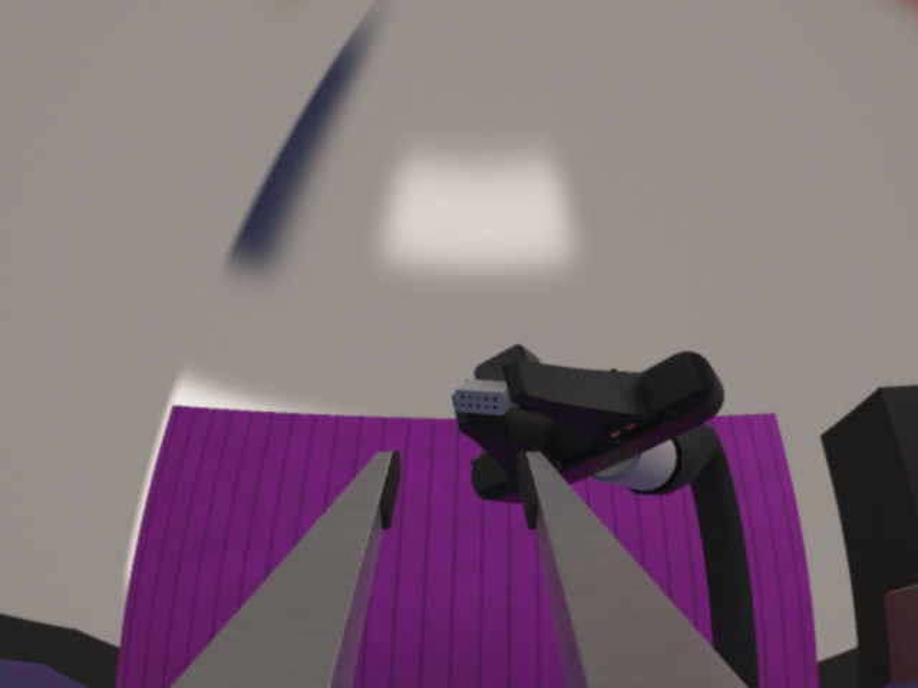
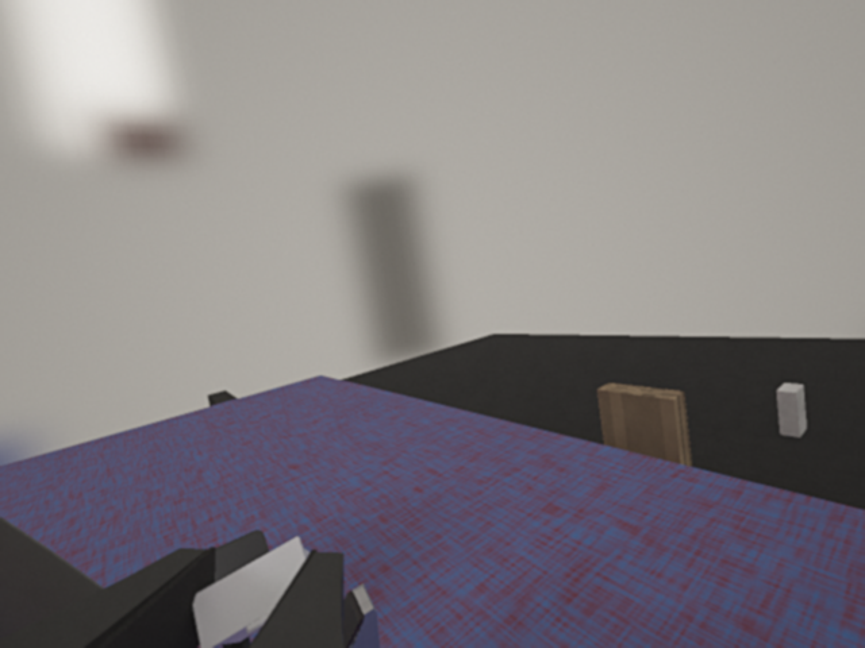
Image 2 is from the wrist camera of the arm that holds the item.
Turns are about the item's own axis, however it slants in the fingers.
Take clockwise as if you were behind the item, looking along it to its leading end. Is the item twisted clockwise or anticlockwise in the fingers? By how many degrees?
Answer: 32° anticlockwise
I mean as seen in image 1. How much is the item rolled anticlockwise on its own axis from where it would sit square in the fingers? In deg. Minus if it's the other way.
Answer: -32
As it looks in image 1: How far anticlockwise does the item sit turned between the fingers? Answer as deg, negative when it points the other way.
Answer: -32
